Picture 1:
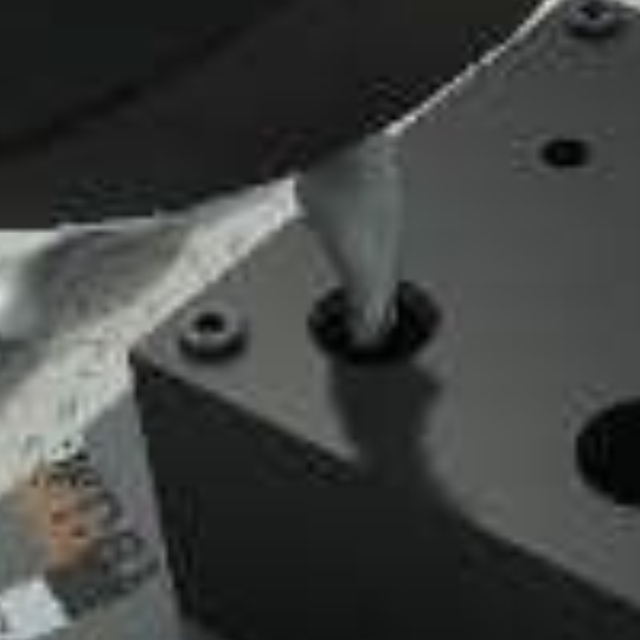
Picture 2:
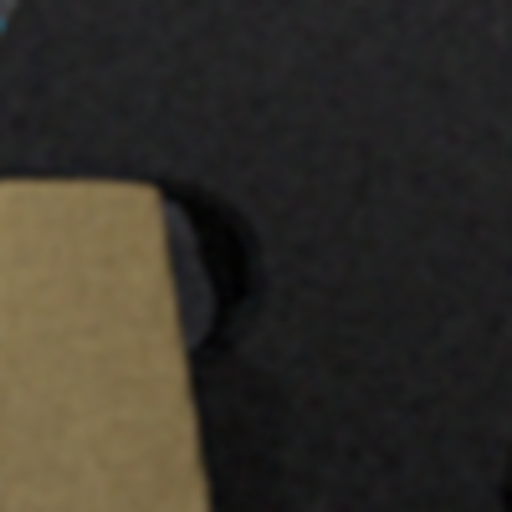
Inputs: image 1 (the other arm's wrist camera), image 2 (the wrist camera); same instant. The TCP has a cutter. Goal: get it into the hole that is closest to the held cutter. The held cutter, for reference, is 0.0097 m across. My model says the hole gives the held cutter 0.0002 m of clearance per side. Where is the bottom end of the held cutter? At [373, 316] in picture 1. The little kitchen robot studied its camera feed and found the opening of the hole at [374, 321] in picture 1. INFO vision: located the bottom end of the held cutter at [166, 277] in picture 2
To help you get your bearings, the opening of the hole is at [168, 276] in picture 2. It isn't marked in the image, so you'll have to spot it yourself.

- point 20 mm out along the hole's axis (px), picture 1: [358, 151]
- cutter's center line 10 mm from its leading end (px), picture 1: [356, 227]
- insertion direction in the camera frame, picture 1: [-0.05, 0.75, 0.66]
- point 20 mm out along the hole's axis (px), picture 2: [133, 315]
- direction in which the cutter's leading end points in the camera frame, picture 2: [0.13, 0.09, 0.99]
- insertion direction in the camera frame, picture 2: [0.02, 0.00, 1.00]
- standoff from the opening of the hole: 0.7 mm
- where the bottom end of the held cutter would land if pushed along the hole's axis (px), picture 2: [167, 276]
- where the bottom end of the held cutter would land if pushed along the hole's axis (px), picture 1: [374, 321]

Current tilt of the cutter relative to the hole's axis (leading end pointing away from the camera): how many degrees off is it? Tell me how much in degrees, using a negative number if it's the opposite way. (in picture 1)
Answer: -7

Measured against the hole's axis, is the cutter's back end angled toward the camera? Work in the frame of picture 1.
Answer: no

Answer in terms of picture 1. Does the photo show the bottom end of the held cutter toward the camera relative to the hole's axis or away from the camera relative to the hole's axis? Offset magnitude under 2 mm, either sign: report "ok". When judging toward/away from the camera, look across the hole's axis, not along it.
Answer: ok
